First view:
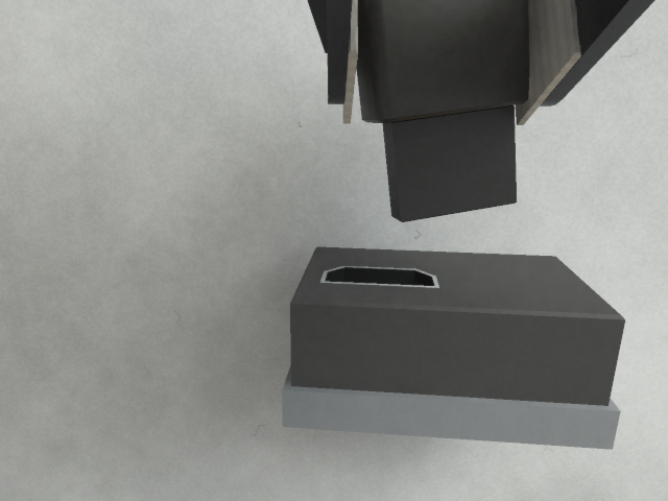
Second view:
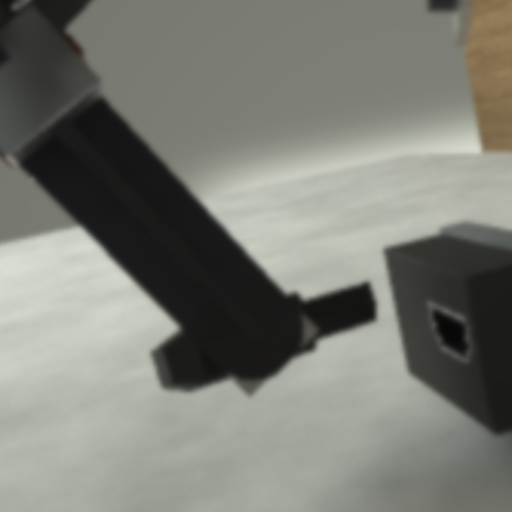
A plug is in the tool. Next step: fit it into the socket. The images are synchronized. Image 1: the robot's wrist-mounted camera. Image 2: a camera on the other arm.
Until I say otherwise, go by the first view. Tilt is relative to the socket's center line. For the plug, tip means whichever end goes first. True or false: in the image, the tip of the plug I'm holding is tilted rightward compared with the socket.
True

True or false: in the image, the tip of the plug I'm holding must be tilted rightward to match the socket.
False

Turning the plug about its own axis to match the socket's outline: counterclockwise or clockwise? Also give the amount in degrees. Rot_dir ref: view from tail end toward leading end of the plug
16° clockwise

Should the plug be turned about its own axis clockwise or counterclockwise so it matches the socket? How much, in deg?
16° clockwise

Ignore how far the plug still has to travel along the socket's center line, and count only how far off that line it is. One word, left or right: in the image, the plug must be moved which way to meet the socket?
left

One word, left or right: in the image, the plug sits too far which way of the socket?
right

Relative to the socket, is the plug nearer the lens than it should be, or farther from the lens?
Nearer

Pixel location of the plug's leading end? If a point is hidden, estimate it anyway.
[449, 208]

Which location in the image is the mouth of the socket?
[379, 276]

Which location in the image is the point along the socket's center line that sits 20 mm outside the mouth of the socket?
[383, 180]

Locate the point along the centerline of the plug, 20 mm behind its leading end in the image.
[442, 93]

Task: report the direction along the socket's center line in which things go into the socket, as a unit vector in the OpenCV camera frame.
[-0.01, 0.96, 0.29]

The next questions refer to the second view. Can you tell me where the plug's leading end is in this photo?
[360, 306]

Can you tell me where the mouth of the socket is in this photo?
[450, 332]

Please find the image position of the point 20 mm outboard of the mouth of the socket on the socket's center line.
[368, 356]

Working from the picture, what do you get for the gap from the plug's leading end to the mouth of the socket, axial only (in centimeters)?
1.65

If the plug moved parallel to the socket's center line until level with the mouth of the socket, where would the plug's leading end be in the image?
[425, 288]

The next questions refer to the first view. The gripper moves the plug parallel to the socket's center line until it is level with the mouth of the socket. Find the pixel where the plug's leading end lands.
[442, 293]

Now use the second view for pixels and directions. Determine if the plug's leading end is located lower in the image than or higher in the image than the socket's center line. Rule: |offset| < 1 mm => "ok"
Higher

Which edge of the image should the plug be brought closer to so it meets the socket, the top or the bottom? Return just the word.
bottom
